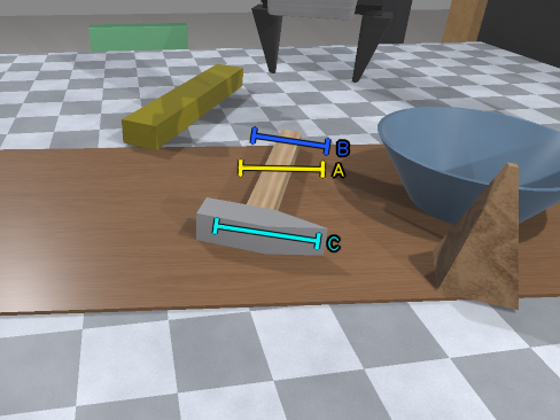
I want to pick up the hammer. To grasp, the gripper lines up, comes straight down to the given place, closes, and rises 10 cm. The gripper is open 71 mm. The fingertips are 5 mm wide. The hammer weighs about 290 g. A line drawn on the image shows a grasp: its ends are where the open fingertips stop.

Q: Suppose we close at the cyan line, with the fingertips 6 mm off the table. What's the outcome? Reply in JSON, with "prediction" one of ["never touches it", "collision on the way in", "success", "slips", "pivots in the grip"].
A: {"prediction": "collision on the way in"}
